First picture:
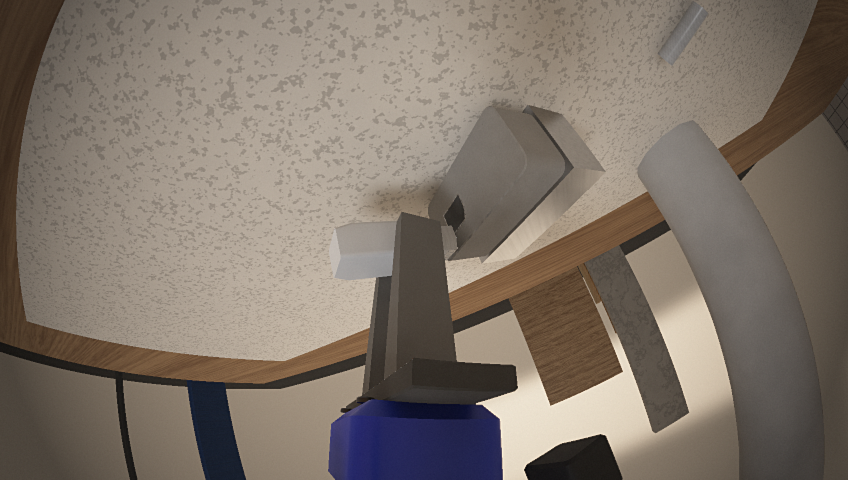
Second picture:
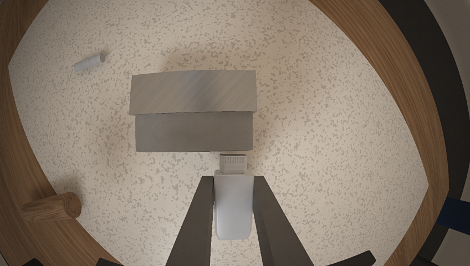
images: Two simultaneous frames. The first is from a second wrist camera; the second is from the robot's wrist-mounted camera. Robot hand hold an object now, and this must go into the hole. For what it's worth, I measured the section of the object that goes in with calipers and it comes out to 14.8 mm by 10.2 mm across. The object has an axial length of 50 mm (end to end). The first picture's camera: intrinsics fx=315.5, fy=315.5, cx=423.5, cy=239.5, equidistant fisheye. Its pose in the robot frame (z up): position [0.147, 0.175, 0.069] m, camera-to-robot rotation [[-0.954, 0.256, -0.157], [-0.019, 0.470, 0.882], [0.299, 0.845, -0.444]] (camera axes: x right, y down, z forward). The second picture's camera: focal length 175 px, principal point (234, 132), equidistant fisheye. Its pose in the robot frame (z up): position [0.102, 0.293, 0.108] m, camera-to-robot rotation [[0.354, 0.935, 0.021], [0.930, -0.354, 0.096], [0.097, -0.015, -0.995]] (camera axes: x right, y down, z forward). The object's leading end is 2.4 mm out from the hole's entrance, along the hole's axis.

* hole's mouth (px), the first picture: (455, 215)
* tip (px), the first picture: (448, 244)
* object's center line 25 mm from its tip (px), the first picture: (395, 249)
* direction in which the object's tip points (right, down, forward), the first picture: [0.88, -0.06, 0.47]
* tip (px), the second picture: (233, 154)
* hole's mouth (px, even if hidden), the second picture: (216, 149)
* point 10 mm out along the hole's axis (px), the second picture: (216, 166)
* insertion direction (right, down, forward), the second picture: [-0.02, -1.00, 0.01]
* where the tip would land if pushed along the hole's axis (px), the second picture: (233, 150)
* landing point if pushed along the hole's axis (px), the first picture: (453, 244)
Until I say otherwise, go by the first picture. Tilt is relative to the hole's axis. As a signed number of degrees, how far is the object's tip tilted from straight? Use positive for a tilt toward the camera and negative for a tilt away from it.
-2°
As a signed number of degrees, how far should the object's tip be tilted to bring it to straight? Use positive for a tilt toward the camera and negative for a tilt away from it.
+2°
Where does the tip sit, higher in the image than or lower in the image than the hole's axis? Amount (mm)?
12.4 mm lower
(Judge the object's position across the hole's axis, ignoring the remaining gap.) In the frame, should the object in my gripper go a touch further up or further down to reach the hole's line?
up
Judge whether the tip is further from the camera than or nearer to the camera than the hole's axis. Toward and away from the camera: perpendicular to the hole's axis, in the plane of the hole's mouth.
further
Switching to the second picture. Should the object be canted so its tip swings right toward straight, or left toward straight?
Left
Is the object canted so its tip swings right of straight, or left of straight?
Right
